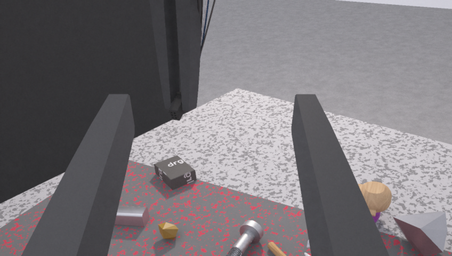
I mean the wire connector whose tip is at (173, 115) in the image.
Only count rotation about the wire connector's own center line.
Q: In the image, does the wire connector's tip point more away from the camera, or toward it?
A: toward

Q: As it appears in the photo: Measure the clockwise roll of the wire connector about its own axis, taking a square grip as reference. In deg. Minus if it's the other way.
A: +5
